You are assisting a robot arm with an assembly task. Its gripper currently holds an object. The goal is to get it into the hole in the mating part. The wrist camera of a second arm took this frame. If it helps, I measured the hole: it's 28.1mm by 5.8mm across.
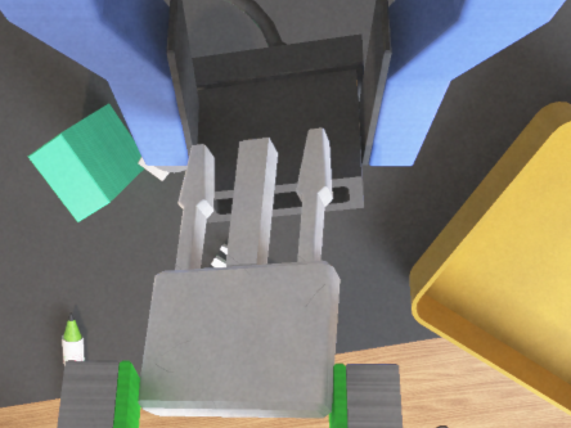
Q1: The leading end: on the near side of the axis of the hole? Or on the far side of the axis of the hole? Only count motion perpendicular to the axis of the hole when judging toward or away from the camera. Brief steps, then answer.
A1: Leading end at (259, 145), hole at (280, 201)
Gap along the axis ≈ 1.3 mm
Pushed straight in, it lands at (259, 138)
Its miss has a component of 61.9 px to the near side
Scale that way ≈ 3.17 px/mm
Offset = 61.9 / 3.17 = 19.5 mm
Answer: near side

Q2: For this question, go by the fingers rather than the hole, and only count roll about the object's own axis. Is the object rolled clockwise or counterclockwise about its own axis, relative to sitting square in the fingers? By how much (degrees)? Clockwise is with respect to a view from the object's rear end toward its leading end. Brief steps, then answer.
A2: Across its leading end, its midline runs from (196, 153) to (326, 136)
Square in the fingers, that would run from (189, 139) to (328, 151)
So it's rolled about 20° counterclockwise
Answer: counterclockwise, 20°

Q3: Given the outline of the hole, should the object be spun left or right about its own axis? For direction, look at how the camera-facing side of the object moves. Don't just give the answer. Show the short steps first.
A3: Across its leading end, its midline runs from (196, 153) to (326, 136)
Matched to the hole, that would run from (192, 147) to (328, 142)
So it's rolled about 8° left
Answer: right

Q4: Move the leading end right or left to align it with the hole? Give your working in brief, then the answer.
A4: Leading end at (259, 145), hole at (280, 201)
Gap along the axis ≈ 1.3 mm
Pushed straight in, it lands at (259, 138)
Its miss has a component of 21.1 px left
Scale that way ≈ 5.27 px/mm
Offset = 21.1 / 5.27 = 4.0 mm
Answer: right

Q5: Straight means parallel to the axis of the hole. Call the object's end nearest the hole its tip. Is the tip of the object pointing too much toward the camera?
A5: Yes

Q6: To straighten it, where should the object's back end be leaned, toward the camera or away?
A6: It should be leaned toward the camera.

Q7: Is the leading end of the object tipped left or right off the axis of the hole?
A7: right

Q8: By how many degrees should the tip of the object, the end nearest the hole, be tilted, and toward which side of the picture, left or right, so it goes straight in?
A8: 5° to the left

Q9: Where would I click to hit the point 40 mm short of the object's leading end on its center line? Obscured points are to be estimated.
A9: (236, 365)

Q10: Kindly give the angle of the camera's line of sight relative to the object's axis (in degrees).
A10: 56°

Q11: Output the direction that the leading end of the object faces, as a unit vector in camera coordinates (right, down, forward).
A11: [0.08, -0.96, 0.25]

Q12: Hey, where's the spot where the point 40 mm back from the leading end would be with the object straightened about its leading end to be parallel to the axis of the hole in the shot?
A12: (257, 363)
